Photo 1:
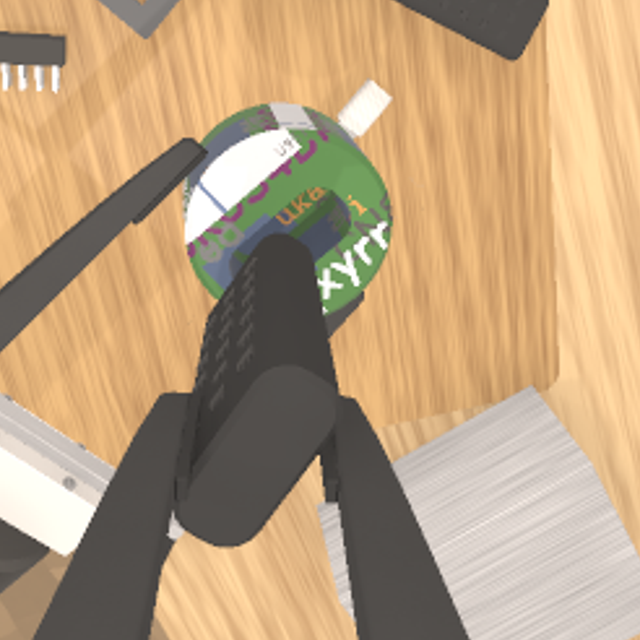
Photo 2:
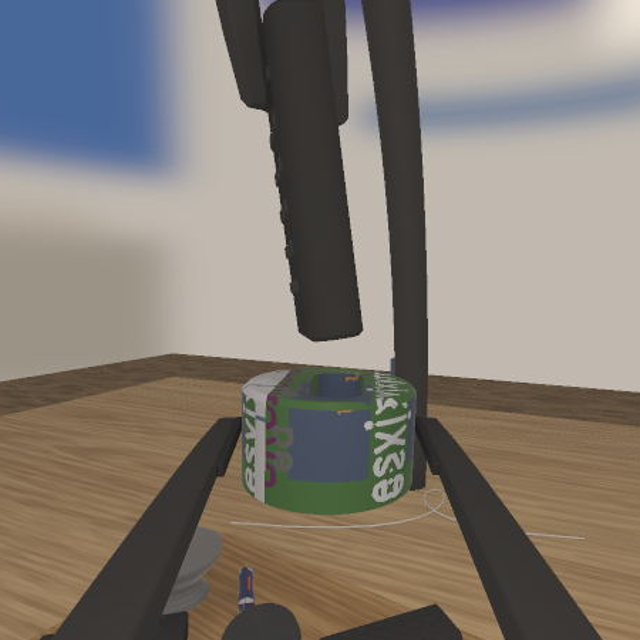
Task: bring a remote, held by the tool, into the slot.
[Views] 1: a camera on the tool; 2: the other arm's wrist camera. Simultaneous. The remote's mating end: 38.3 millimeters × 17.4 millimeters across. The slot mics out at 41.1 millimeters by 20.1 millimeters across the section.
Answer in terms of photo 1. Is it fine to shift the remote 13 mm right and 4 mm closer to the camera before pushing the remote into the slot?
No. Tilt the remote's rear end 4 deg right and 8 deg farther from the camera, pivoting on its tip. Twist it 15 deg clockwise, as seen from its rear end. Then make that move, and guide it straight in.
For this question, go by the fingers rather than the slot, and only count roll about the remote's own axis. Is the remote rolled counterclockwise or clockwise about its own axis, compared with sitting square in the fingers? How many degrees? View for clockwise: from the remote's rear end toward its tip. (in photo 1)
32 deg clockwise
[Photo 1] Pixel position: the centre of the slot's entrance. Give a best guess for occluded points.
x=290, y=243
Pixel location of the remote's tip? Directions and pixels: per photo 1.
x=259, y=293
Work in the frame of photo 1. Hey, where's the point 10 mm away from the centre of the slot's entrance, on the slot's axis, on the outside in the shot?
x=295, y=256
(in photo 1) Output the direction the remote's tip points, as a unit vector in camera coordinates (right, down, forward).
[-0.06, -0.28, 0.96]
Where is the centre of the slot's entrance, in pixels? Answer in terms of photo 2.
x=336, y=383
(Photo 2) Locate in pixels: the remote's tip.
x=328, y=334
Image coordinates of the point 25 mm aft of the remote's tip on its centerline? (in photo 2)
x=318, y=258
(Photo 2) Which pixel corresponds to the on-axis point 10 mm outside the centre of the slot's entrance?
x=337, y=356
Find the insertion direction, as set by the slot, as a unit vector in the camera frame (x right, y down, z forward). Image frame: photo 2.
[-0.04, 0.99, 0.12]
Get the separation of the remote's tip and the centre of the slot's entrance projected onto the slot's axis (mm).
19
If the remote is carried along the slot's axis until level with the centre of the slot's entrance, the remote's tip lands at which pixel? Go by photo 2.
x=327, y=391
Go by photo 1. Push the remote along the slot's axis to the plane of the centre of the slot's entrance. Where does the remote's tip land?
x=253, y=266
